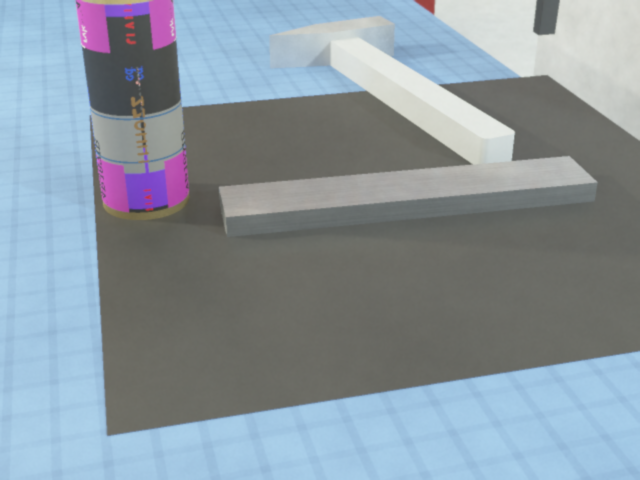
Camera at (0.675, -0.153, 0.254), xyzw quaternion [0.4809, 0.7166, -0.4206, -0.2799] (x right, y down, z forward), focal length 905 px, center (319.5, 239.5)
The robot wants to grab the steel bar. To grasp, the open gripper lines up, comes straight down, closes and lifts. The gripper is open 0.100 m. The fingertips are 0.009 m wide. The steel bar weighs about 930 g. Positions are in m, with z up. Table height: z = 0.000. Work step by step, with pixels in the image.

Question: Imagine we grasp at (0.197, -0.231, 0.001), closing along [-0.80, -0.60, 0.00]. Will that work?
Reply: Open fingertips: (474, 186) and (547, 264)
Their height above the table: 0.001 m
Way in: a finger hits the steel bar at (469, 169).
Answer: No
